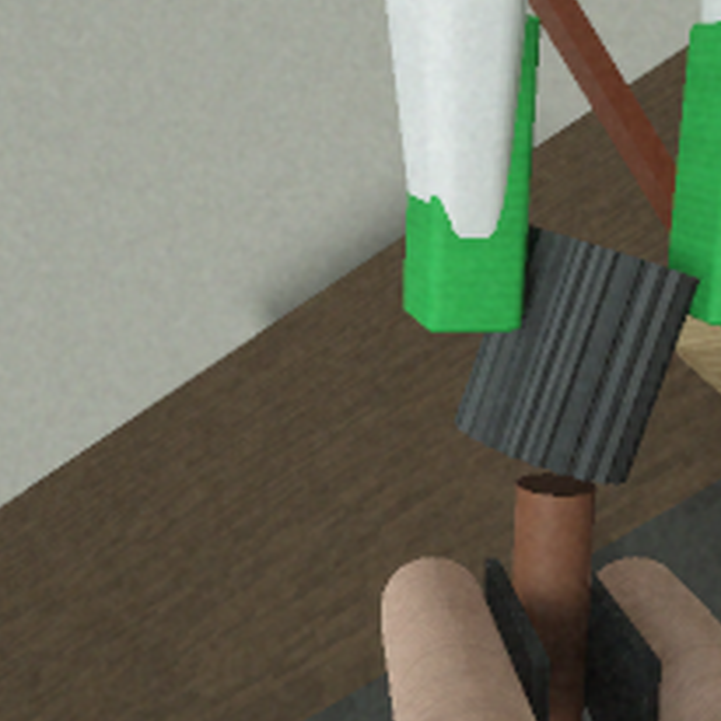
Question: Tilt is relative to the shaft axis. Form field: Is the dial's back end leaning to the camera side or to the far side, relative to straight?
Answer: The back end leans 5° to the far side.
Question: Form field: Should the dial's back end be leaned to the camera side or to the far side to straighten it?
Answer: The back end should be leaned 5° to the camera side.
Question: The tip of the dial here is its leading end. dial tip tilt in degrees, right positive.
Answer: -16
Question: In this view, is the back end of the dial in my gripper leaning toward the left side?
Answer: No
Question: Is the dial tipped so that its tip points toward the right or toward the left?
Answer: Its tip points toward the left.
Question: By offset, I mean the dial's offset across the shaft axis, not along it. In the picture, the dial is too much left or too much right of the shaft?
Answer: Too much left
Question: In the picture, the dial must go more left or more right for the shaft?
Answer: More right
